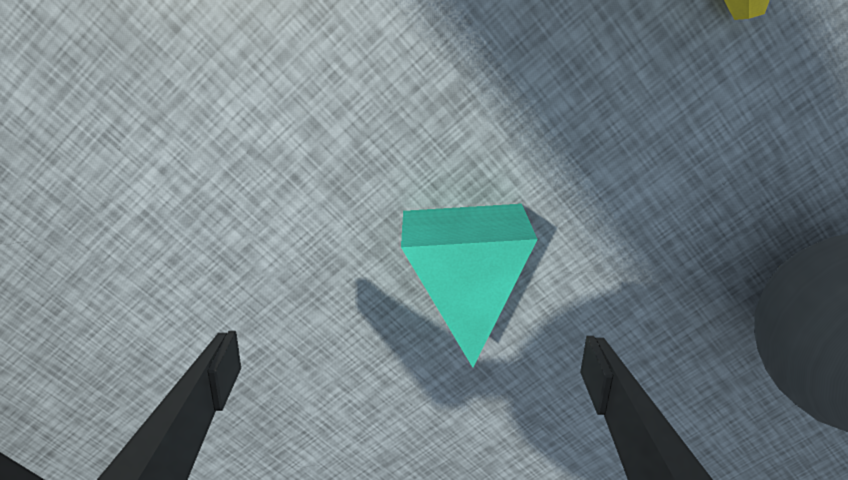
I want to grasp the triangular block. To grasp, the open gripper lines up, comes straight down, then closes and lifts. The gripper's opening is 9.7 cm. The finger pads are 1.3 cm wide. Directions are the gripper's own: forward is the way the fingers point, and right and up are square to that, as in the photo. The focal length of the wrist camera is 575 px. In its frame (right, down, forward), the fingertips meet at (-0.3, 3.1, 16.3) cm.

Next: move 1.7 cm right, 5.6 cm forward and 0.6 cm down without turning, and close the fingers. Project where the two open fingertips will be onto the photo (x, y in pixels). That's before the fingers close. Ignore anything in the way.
(328, 272) and (586, 276)

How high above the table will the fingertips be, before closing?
2.0 cm

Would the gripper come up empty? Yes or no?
No
